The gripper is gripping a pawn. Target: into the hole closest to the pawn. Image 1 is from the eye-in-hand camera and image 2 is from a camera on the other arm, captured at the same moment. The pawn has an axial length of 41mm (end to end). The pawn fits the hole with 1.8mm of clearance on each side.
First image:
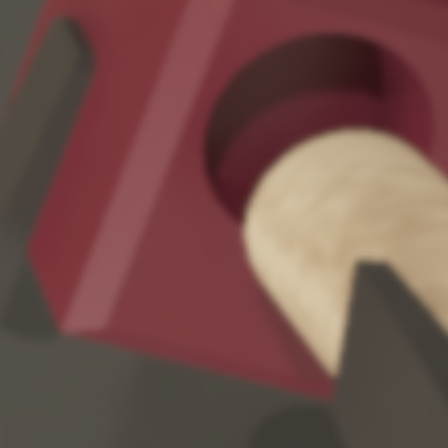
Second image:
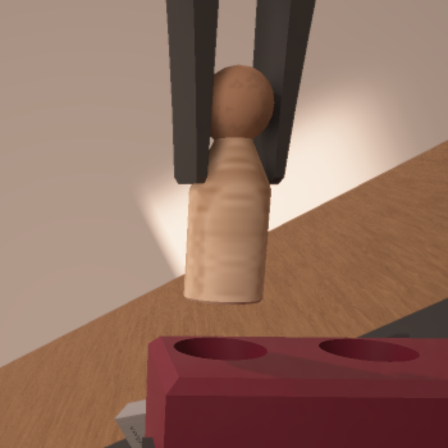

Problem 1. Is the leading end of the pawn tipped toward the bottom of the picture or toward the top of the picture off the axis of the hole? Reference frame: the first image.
down

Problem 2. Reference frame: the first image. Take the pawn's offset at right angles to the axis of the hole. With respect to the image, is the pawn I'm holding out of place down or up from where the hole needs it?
down

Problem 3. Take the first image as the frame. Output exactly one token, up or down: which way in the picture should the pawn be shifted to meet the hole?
up

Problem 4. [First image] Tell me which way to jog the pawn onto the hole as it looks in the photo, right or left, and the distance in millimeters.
Right, 1.3 millimeters
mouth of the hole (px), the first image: (318, 141)
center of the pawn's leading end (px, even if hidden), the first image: (342, 221)
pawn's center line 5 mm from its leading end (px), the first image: (367, 249)
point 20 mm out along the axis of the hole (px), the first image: (412, 252)
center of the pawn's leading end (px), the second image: (222, 299)
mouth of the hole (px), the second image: (219, 348)
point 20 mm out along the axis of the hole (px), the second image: (226, 246)
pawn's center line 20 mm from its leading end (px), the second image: (229, 191)
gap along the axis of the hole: 10.2 mm
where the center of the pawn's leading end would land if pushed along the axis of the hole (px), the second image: (219, 351)
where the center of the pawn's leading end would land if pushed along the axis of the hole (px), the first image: (299, 166)
